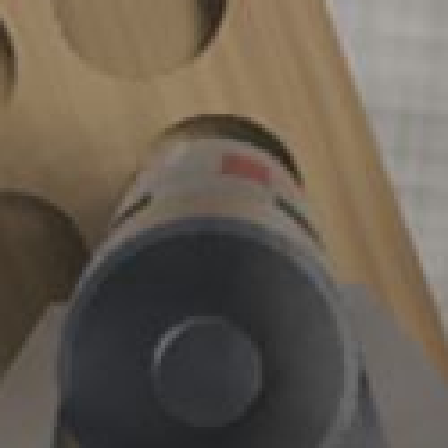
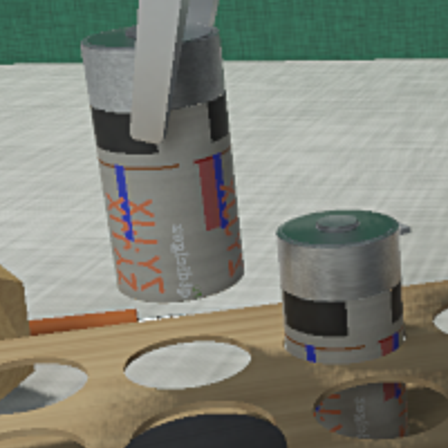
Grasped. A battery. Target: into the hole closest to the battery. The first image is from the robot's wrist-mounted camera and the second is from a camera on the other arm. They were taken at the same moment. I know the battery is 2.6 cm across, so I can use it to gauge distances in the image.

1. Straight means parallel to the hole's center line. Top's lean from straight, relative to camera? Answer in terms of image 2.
2° toward the camera.
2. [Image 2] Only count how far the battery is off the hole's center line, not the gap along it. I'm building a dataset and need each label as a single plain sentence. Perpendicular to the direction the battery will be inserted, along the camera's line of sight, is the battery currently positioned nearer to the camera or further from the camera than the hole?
It is positioned nearer to the camera.
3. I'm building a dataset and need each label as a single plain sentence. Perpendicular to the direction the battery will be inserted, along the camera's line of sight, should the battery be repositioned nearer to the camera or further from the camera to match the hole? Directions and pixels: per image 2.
It should be repositioned further from the camera.
